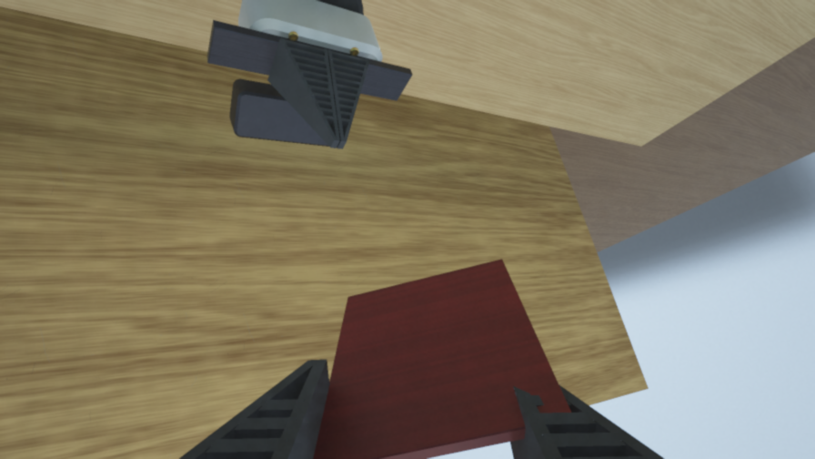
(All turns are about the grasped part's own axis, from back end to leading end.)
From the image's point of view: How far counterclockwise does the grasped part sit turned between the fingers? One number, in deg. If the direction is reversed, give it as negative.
+14.2

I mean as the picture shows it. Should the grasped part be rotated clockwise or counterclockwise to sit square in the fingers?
clockwise

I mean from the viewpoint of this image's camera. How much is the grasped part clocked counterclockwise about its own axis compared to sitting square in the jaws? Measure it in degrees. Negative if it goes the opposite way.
+14.2
